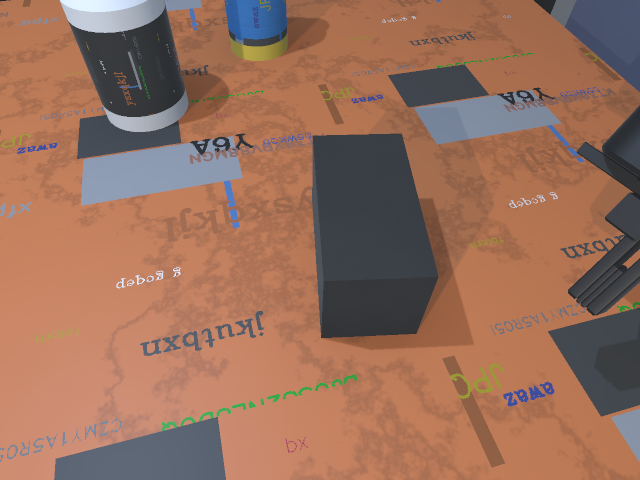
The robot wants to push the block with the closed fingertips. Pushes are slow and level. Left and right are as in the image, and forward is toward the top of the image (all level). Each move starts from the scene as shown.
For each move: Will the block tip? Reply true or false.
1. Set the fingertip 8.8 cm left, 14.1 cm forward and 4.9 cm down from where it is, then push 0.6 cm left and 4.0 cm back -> false
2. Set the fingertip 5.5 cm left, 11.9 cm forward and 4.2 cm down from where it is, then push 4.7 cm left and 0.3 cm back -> false
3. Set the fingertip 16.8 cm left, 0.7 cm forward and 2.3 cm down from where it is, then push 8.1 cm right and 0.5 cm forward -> false
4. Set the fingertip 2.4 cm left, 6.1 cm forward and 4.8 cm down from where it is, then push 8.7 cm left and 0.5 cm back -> false
